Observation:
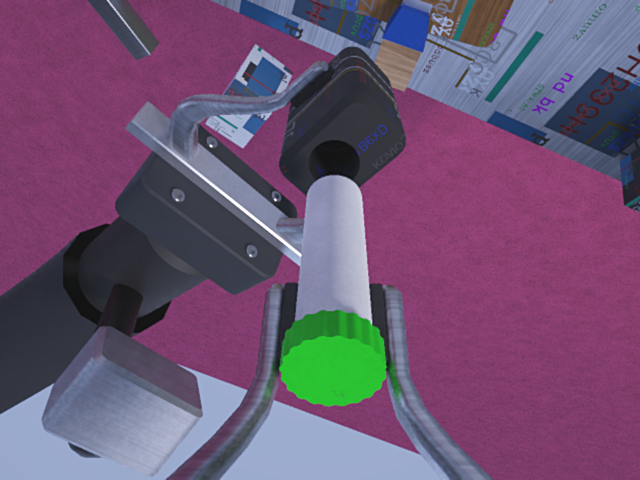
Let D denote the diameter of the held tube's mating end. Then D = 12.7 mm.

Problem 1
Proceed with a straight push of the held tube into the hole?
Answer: Yes. It's lined up and straight, so push it straight in.
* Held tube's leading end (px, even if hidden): (334, 197)
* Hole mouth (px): (334, 164)
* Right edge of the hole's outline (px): (360, 163)
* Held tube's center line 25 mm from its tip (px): (333, 264)
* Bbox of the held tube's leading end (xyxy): [309, 175, 358, 218]
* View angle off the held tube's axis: 30.6 degrees
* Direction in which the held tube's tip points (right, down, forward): [0.03, -0.58, 0.81]
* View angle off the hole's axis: 26.9 degrees
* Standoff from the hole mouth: 17.3 mm
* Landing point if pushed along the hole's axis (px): (334, 163)
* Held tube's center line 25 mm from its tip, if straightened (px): (334, 264)
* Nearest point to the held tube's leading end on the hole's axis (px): (334, 197)
